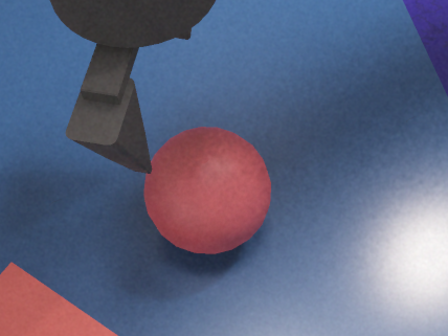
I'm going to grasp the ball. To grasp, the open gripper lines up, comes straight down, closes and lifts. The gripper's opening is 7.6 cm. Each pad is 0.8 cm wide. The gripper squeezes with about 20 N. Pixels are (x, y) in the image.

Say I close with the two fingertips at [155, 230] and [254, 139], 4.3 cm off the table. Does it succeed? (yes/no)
yes
